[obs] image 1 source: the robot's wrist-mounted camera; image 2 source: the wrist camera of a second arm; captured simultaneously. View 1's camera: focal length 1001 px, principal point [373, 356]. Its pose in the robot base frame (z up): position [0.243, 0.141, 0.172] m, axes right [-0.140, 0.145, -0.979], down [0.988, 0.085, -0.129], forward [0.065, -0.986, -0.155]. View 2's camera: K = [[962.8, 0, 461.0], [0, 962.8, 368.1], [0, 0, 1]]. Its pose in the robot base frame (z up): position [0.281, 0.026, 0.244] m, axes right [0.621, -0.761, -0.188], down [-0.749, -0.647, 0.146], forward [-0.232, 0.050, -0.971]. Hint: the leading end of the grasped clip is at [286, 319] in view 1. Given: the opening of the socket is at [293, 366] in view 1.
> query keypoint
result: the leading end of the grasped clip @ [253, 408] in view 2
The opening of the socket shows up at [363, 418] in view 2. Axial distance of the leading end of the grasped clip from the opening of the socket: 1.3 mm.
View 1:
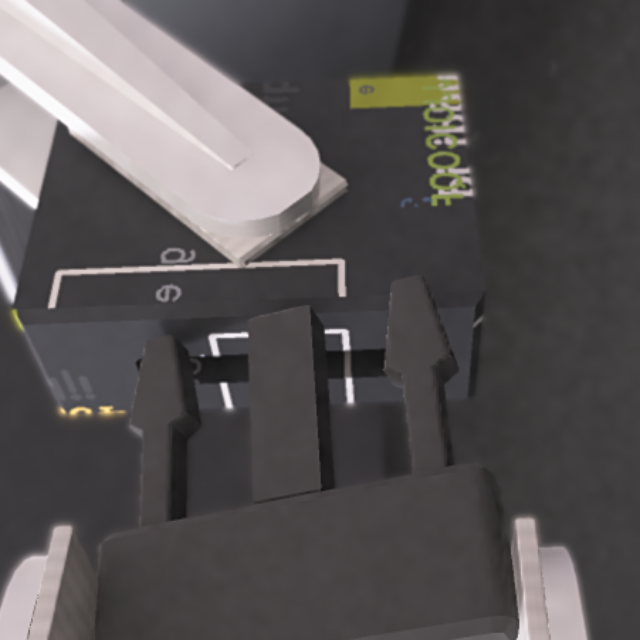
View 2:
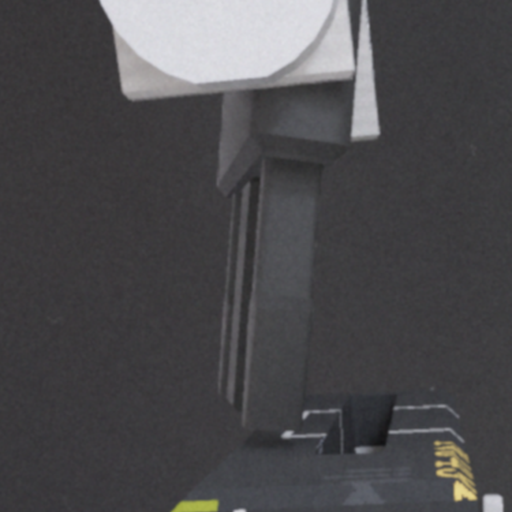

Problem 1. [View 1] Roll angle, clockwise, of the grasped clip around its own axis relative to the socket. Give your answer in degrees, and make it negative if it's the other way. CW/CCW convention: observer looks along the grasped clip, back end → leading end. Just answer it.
-15.9
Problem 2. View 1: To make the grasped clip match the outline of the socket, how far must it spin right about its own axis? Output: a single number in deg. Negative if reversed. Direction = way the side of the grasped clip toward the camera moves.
15.9
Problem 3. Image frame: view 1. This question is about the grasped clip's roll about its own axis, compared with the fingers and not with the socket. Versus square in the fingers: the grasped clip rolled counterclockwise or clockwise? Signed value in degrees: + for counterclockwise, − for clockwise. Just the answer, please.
15.4
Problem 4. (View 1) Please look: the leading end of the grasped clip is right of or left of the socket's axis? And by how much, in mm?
Left, 1 mm
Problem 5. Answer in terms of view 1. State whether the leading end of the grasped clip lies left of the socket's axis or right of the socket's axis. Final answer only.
Left
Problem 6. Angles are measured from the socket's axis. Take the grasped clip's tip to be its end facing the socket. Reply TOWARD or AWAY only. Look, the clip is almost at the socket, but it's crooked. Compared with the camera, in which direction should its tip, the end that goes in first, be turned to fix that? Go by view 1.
AWAY
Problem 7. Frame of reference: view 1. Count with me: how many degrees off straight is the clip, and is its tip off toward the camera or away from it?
7.0 degrees, toward the camera.
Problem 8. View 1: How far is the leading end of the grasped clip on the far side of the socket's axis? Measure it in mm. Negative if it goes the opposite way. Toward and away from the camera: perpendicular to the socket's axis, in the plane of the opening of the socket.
-10
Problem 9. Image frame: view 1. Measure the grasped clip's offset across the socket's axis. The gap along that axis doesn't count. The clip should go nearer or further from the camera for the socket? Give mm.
Further, 10 mm.
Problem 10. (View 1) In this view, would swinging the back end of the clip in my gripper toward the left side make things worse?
No
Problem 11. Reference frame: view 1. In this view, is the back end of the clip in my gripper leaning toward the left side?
No
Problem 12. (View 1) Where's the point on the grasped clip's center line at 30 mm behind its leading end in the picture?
[300, 620]
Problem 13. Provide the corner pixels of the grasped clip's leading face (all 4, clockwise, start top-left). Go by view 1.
[142, 341], [422, 273], [433, 296], [162, 360]
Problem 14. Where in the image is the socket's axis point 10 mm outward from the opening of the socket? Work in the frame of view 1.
[291, 445]
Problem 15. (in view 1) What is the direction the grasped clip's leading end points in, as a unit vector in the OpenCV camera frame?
[-0.08, -0.86, 0.50]
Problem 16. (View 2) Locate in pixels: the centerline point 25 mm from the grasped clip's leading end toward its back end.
[275, 124]
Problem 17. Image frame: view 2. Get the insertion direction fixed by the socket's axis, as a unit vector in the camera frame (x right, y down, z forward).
[0.04, 0.99, 0.10]
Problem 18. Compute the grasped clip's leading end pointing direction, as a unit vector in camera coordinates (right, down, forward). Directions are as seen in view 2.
[-0.09, 1.00, 0.05]
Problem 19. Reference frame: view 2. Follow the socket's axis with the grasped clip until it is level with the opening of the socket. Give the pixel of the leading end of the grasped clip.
[254, 423]
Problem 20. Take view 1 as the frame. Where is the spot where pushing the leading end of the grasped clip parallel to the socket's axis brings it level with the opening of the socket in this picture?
[286, 309]
